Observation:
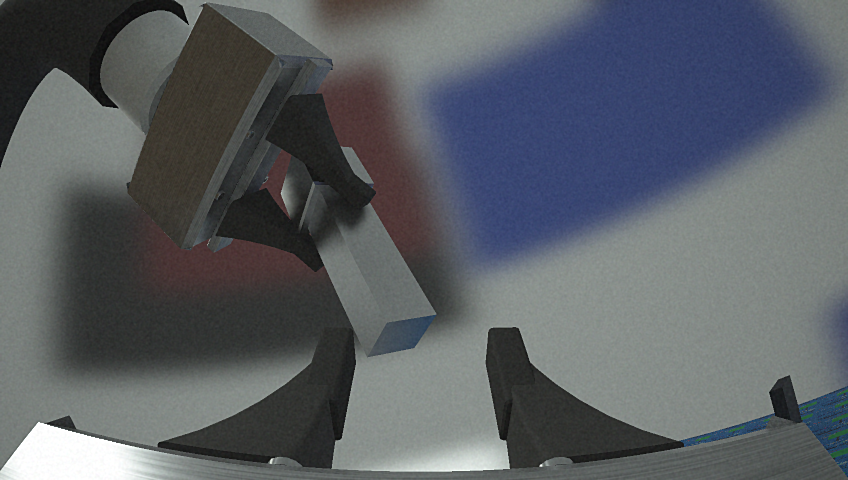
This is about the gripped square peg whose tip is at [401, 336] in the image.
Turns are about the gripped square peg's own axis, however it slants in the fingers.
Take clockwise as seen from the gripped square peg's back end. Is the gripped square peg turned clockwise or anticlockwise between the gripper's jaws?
Clockwise

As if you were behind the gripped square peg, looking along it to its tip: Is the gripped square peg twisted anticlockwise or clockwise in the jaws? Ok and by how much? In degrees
14 degrees clockwise
